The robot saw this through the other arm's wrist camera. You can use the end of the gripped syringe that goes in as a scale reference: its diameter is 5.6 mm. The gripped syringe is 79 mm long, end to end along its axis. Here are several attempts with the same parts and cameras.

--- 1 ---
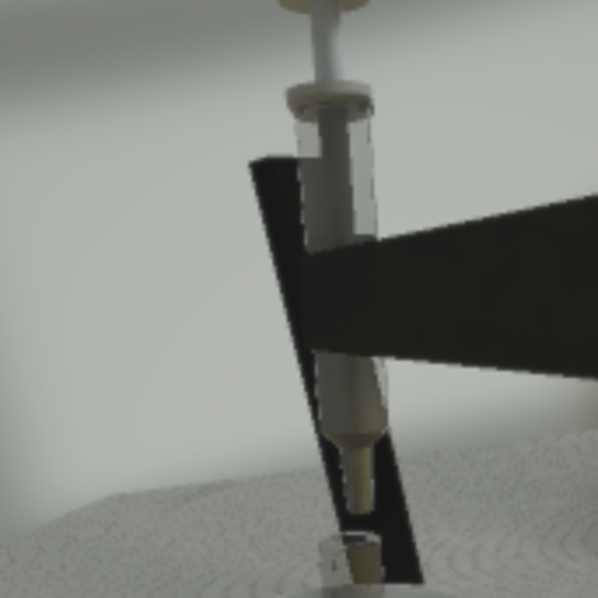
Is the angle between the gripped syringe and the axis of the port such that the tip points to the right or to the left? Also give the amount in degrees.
right, 1°
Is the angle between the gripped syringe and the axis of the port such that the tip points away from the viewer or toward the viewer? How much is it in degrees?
away, 1°

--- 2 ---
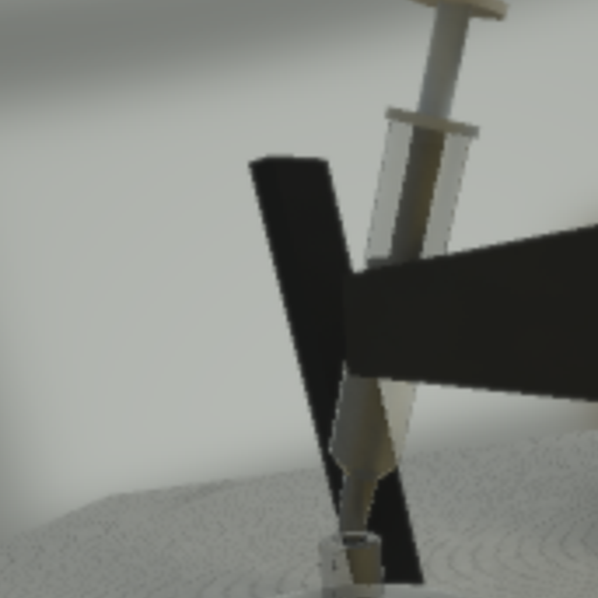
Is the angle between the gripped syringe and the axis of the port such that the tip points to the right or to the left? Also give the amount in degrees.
left, 13°
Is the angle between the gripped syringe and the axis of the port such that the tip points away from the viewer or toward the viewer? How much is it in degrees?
away, 12°

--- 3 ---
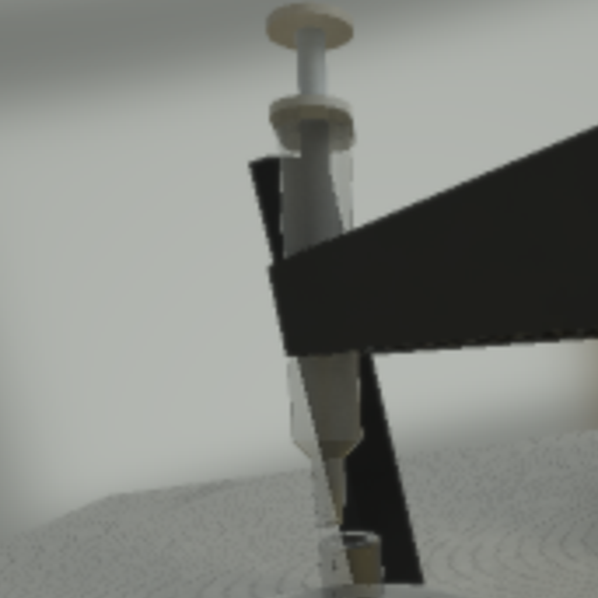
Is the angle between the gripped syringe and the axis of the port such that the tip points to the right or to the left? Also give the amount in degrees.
left, 1°
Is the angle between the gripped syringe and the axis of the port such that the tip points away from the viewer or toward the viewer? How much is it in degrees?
toward, 7°
